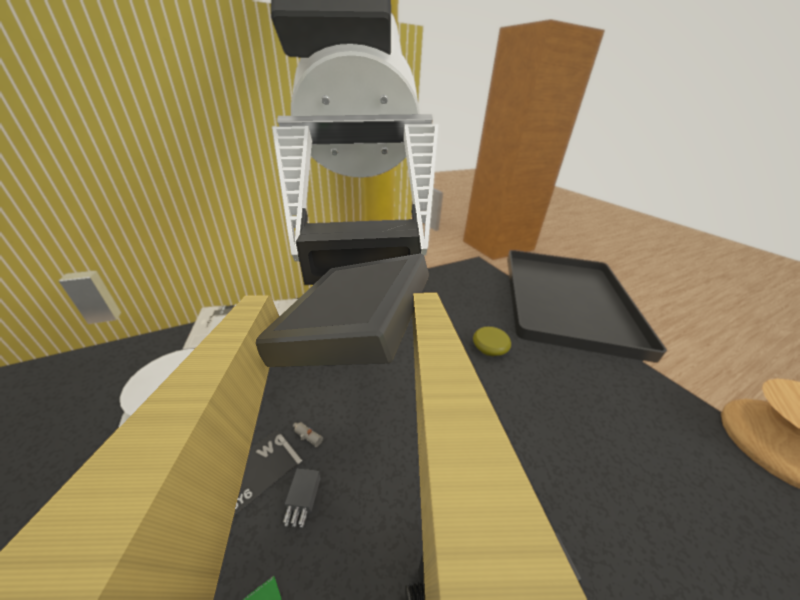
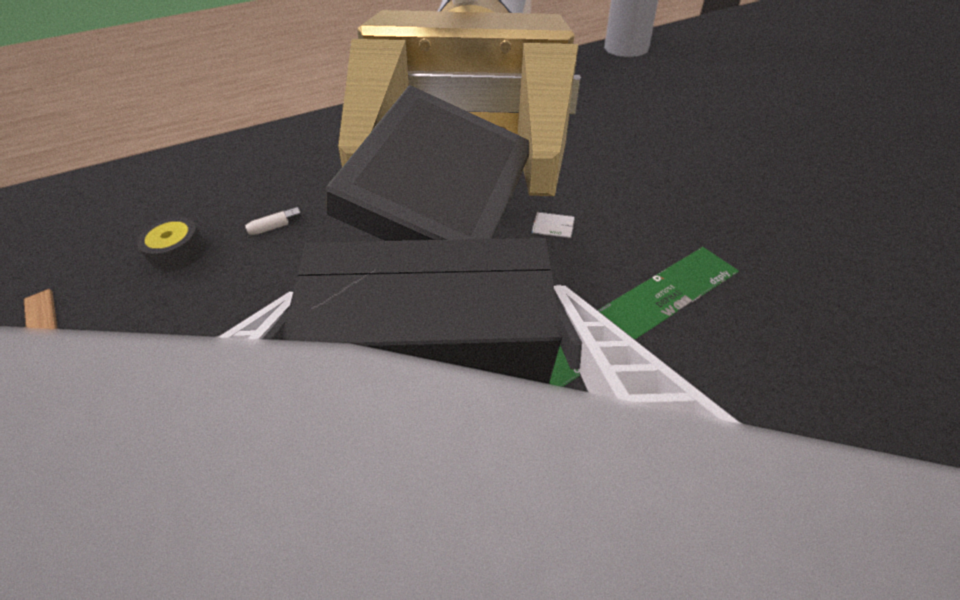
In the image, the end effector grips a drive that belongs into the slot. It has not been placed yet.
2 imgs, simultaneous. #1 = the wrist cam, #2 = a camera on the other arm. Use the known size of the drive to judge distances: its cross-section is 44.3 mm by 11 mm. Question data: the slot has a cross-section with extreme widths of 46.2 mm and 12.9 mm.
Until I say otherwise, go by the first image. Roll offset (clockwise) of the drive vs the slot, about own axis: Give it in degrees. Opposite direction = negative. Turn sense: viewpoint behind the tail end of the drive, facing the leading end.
-15
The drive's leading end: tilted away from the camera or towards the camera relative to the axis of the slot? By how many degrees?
towards, 2 deg
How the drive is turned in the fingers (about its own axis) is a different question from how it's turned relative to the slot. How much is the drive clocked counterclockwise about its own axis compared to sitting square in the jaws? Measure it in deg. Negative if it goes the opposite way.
16
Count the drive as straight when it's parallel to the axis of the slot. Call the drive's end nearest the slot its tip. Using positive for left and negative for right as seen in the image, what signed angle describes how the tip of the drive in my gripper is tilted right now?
-20°
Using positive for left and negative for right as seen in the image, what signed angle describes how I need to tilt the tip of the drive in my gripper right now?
20°
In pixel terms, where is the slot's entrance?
(360, 261)
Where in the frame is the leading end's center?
(377, 272)
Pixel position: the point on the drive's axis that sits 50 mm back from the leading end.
(322, 344)
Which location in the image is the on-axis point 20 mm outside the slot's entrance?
(359, 281)
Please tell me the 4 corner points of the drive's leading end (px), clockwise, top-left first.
(332, 269), (422, 254), (427, 275), (339, 287)
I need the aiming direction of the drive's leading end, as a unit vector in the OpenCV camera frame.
[0.27, -0.50, 0.82]
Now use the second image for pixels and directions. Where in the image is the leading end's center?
(401, 236)
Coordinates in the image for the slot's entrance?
(429, 271)
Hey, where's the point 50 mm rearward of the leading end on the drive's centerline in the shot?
(464, 132)
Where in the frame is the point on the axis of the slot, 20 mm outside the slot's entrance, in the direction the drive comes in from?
(431, 215)
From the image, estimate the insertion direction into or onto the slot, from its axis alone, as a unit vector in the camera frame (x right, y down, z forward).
[0.04, 0.80, -0.60]
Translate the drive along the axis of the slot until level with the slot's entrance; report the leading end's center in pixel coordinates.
(398, 271)
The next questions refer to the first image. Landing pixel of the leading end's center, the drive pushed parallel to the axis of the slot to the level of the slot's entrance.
(377, 260)
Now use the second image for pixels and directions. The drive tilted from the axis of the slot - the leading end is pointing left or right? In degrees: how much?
left, 20 deg
